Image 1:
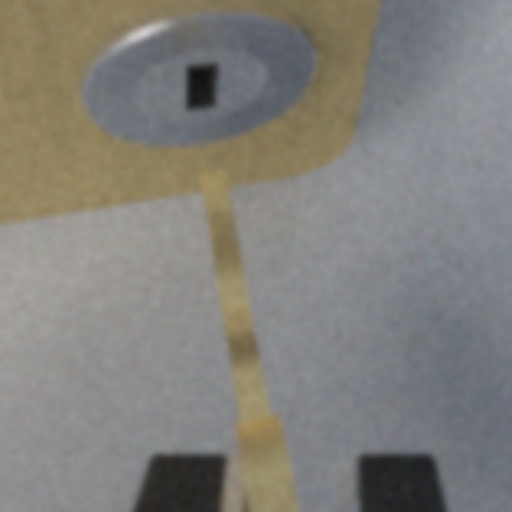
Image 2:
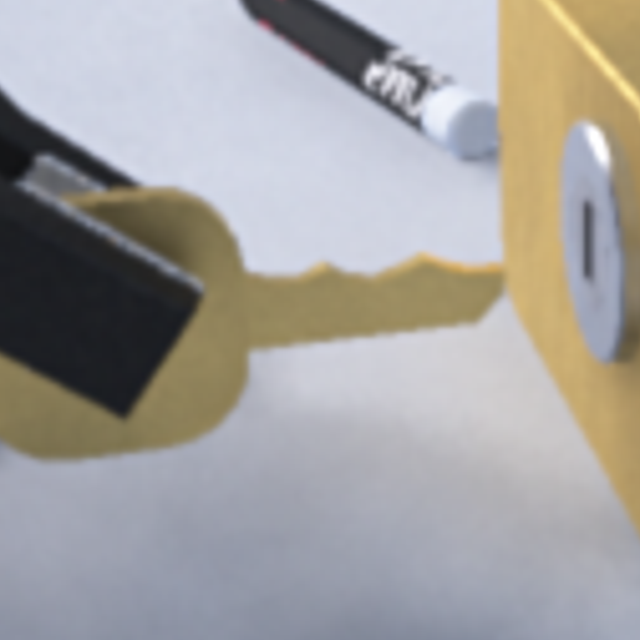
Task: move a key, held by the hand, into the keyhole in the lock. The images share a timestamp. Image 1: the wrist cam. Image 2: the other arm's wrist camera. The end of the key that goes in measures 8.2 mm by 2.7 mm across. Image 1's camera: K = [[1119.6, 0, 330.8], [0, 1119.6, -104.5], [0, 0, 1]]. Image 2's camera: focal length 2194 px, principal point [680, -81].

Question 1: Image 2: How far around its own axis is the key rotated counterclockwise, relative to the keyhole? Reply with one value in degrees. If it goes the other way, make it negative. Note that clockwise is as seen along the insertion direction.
4

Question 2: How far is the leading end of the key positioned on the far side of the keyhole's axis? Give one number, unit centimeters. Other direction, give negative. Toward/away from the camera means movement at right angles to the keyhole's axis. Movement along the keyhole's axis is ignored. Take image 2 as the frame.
0.13

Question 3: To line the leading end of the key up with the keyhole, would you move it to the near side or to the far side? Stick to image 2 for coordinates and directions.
near side
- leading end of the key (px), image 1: [212, 176]
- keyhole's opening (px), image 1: [201, 86]
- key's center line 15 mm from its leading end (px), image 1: [237, 319]
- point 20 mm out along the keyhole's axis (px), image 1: [232, 266]
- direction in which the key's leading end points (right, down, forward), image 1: [-0.22, -0.73, 0.64]
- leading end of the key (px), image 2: [502, 277]
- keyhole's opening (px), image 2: [588, 241]
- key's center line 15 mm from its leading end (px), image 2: [354, 295]
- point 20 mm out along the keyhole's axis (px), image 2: [393, 263]
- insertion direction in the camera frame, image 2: [0.96, -0.07, 0.28]
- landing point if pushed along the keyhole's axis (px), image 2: [588, 267]
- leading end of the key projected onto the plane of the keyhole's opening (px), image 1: [200, 101]

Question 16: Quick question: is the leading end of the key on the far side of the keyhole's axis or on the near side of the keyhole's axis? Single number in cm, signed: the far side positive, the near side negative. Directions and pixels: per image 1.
0.29

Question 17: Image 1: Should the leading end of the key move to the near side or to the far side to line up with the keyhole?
near side
